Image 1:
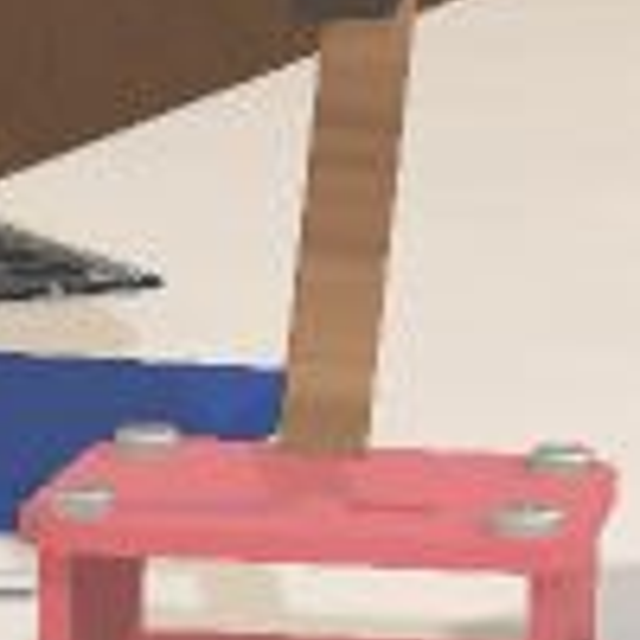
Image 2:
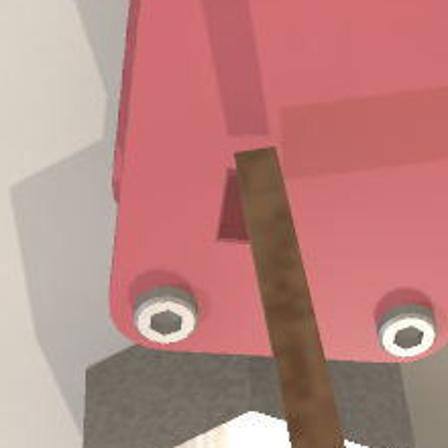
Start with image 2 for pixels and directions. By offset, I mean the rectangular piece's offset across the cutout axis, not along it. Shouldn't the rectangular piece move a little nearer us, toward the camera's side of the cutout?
No
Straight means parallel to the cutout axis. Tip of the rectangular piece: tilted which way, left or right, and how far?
4° to the left
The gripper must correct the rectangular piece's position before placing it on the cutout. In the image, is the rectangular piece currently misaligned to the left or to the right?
To the right
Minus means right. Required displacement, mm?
1.5 mm
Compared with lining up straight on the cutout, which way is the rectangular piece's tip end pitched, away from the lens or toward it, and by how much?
Toward the lens, 5°
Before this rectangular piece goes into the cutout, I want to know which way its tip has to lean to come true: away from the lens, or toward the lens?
Away from the lens
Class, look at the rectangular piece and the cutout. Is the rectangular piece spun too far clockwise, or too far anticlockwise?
anticlockwise
